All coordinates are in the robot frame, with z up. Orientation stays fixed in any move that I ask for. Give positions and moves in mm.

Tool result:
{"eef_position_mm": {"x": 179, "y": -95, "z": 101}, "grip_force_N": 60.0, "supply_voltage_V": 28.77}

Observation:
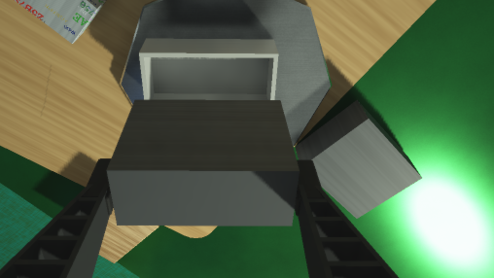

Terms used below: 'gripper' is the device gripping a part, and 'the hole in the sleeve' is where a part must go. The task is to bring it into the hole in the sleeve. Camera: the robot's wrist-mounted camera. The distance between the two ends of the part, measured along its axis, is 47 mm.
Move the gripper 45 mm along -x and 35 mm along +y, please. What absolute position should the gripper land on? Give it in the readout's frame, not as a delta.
{"x": 134, "y": -60, "z": 101}
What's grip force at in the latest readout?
60.0 N
